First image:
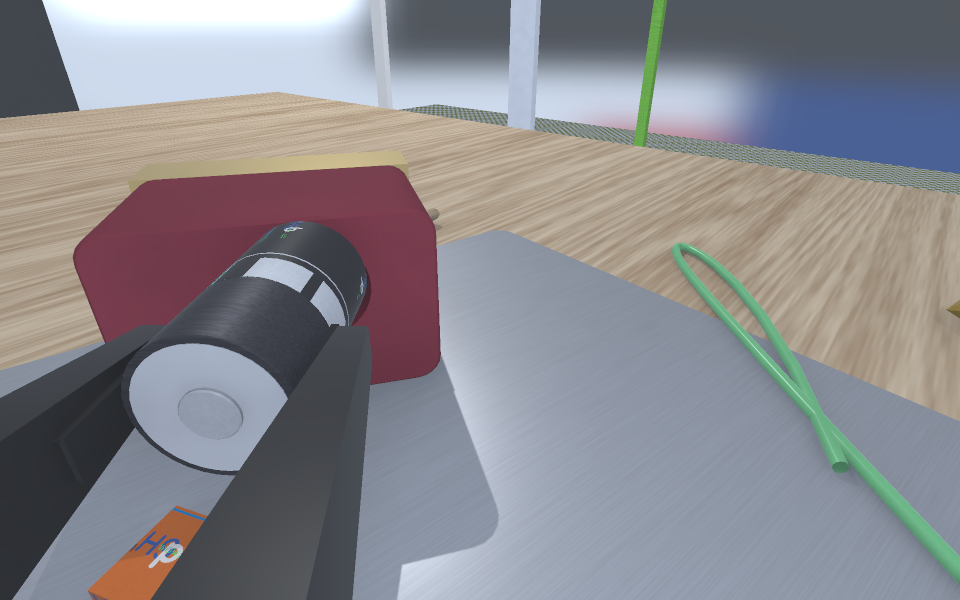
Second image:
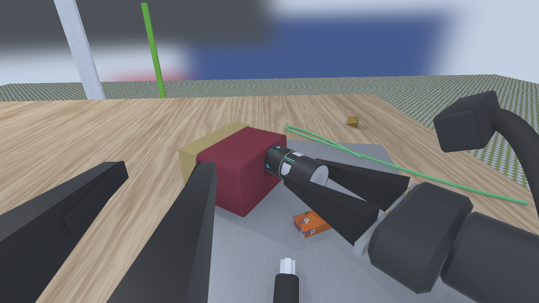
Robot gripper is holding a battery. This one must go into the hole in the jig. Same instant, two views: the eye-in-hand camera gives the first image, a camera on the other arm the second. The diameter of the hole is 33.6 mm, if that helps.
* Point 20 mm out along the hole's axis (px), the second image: [286, 167]
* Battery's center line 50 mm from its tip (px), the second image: [309, 175]
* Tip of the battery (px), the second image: [274, 158]
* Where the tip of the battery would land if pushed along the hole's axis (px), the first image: [310, 268]
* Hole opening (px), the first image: [315, 290]
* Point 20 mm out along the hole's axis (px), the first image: [315, 323]
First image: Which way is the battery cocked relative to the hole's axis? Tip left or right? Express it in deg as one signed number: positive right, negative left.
16
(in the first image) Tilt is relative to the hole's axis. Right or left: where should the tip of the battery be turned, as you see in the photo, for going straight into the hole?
left
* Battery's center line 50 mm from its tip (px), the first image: [237, 376]
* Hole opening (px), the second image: [271, 163]
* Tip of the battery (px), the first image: [310, 275]
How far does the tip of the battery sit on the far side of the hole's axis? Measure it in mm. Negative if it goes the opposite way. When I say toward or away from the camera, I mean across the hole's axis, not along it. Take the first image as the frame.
-7
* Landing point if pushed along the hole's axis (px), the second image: [271, 157]
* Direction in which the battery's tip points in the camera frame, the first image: [0.01, -0.46, 0.89]
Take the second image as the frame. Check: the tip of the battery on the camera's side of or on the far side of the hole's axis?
Camera's side
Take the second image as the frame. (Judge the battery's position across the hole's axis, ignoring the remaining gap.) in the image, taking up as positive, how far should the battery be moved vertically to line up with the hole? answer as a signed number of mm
-6 mm
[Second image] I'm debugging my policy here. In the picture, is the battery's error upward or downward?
Upward
